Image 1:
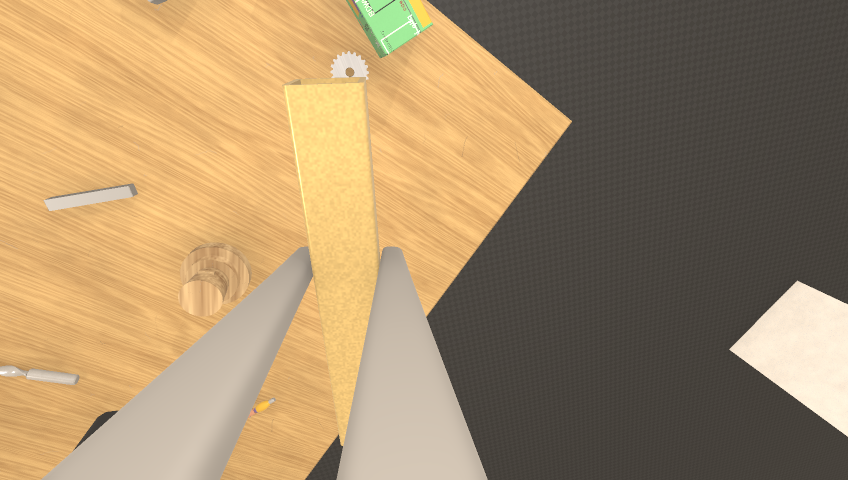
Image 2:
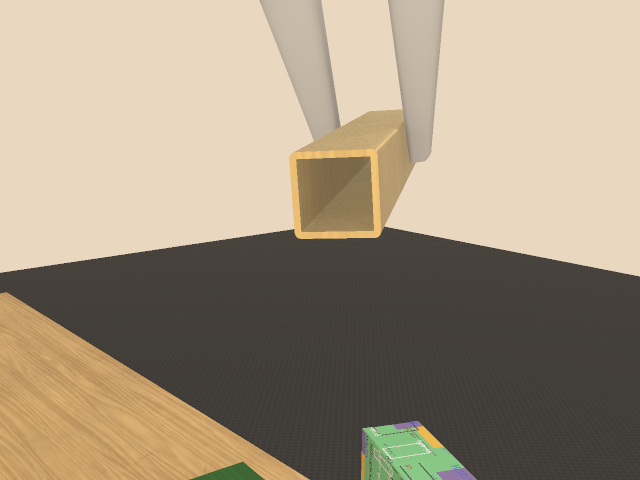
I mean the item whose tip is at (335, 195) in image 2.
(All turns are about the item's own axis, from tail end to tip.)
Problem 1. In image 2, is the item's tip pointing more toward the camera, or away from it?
Toward
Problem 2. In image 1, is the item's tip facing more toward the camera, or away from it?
Away
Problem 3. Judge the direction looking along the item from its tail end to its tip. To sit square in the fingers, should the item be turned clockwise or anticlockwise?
Clockwise
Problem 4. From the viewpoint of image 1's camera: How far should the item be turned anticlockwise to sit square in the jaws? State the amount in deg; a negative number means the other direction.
-5.6
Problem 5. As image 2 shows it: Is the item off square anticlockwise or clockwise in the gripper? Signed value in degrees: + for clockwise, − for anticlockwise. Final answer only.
5.6
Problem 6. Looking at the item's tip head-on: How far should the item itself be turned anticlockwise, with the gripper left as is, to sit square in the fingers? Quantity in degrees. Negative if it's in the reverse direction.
5.6
